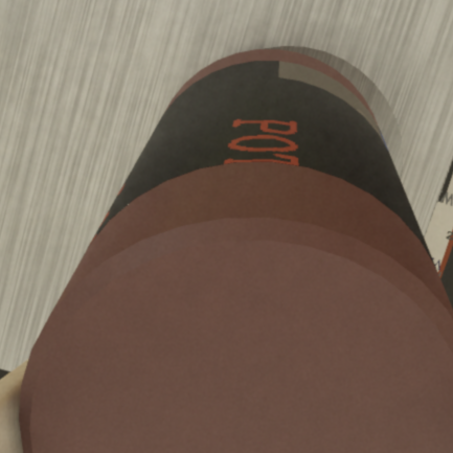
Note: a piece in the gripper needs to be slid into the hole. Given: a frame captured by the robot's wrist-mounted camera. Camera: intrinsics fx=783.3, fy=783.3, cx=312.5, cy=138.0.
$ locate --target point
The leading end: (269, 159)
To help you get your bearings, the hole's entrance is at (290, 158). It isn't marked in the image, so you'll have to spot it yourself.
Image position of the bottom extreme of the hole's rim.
(290, 265)
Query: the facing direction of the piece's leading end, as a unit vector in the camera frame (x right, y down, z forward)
[-0.03, -0.29, 0.96]
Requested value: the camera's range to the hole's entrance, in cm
21.2 cm
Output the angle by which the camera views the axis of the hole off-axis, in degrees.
13
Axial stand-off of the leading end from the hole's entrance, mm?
Hard to tell when looking along the axis: roughly 2 to 24 mm. A side view would settle it.
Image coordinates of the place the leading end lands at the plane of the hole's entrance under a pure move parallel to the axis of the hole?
(271, 154)
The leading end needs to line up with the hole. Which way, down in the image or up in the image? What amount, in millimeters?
1.3 mm down
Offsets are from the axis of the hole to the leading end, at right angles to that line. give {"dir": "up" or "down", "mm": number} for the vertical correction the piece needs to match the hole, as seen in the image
{"dir": "down", "mm": 1.3}
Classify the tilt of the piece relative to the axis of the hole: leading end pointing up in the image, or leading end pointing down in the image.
Up
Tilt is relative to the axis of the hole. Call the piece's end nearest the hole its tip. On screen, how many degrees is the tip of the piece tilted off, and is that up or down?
6°, up
